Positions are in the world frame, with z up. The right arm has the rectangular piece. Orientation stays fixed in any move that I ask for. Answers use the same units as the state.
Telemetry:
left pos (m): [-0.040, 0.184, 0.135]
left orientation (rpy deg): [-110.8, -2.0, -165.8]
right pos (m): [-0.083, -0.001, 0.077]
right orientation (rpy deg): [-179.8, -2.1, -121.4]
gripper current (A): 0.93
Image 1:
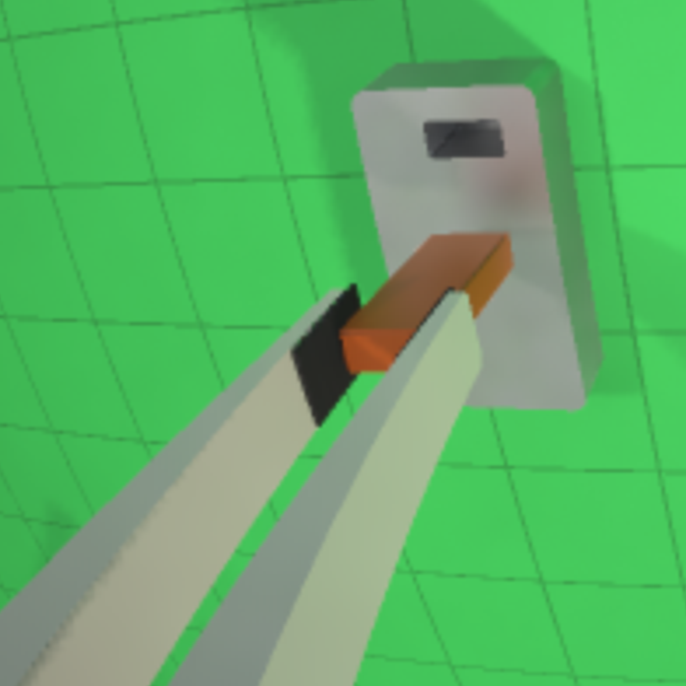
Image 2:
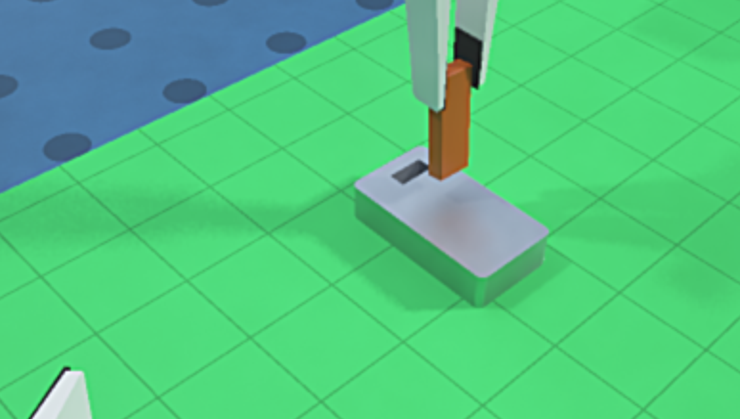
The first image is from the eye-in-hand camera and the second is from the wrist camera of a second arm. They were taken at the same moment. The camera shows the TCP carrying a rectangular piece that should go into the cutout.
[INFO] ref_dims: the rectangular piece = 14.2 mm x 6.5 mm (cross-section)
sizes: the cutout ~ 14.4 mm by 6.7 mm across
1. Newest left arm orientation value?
[-110.8, -2.0, -165.8]
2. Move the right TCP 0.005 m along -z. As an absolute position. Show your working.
Now at [-0.083, -0.001, 0.077]
Move by [0.000, 0.000, -0.005]
x: -0.083 + 0.000 = -0.083
y: -0.001 + 0.000 = -0.001
z: 0.077 - 0.005 = 0.072
Answer: [-0.083, -0.001, 0.072]
